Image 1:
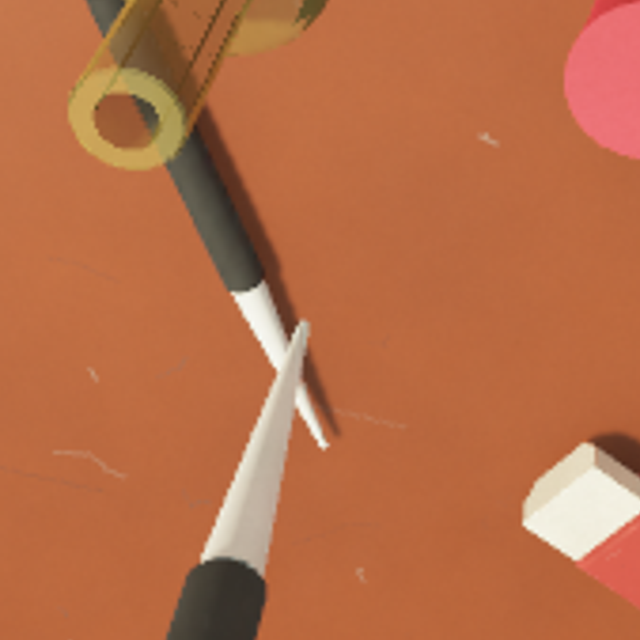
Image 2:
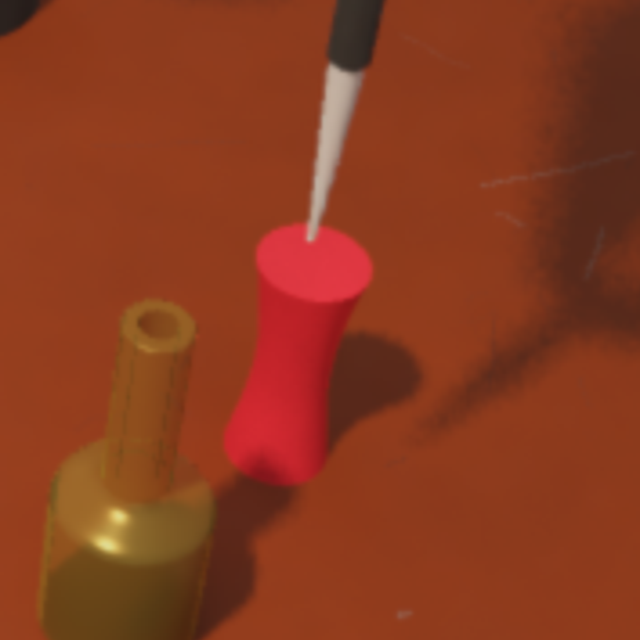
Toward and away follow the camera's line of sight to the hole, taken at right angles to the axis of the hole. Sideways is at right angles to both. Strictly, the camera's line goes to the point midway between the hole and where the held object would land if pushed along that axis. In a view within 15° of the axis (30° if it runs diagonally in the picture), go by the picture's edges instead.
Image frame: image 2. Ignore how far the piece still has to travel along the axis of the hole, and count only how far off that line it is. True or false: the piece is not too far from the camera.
False
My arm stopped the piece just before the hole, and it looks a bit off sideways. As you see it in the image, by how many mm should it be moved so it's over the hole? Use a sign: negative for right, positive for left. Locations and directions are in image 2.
+21.9 mm
